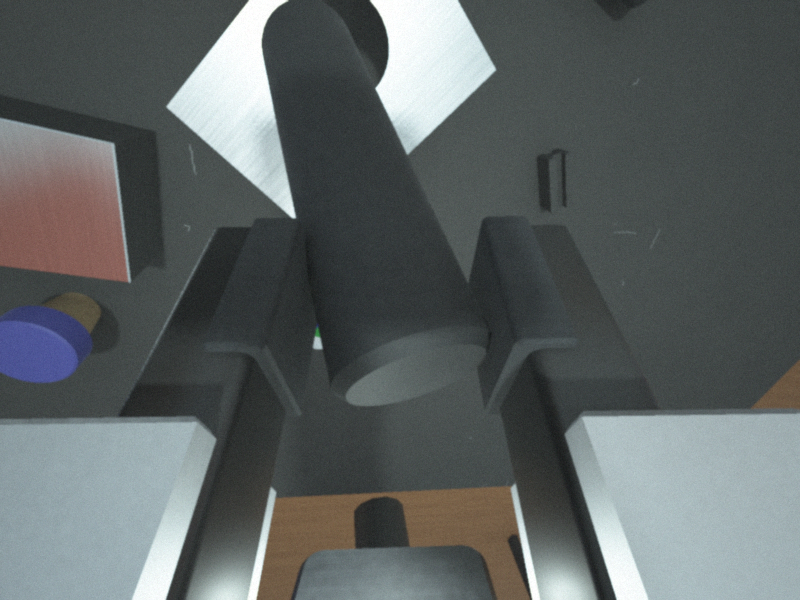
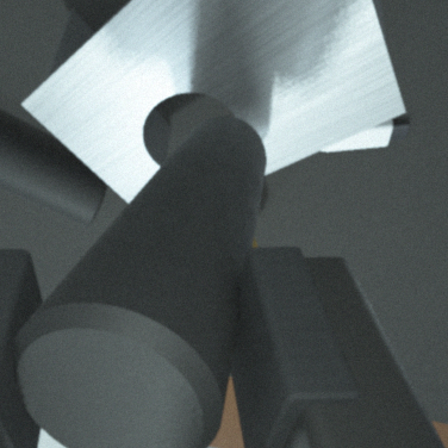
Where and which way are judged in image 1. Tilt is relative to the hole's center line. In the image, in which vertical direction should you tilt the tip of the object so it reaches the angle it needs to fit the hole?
Down

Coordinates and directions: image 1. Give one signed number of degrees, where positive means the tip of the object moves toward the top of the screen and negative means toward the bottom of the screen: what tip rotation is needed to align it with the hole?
-27

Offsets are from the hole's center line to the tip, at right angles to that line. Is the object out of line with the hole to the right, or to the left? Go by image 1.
left

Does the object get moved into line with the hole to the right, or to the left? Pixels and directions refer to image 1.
right

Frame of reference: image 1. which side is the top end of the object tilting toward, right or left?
right

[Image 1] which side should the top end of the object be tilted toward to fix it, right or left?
left

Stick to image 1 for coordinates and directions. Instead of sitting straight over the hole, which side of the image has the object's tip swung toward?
Left

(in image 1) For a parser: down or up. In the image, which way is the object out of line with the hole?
down

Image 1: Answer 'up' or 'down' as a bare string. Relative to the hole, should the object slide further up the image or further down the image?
up
